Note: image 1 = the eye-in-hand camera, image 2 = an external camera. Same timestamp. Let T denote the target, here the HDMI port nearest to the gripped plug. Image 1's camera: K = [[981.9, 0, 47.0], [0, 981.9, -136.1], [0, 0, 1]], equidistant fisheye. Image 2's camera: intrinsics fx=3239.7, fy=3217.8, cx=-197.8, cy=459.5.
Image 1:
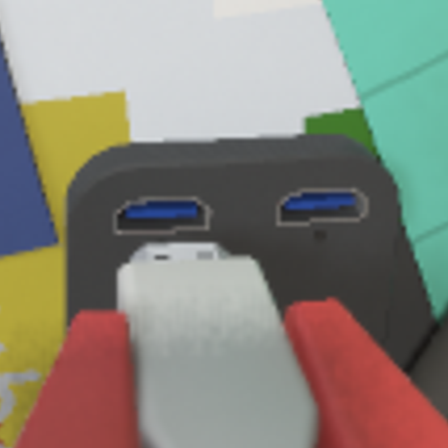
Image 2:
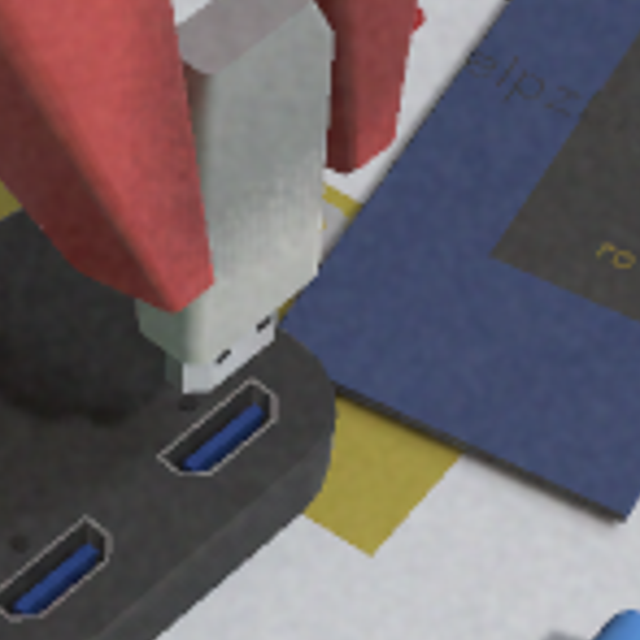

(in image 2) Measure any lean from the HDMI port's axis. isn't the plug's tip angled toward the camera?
yes

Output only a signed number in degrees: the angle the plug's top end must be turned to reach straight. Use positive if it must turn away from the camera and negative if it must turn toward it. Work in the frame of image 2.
-2

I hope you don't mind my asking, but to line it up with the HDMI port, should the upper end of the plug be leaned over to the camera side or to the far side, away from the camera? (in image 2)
Camera side

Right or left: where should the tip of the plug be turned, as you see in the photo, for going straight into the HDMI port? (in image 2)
left

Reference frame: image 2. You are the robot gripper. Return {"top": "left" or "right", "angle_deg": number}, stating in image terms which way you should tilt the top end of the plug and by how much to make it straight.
{"top": "right", "angle_deg": 2}

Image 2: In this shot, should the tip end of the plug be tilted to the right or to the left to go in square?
It should be tilted to the left.
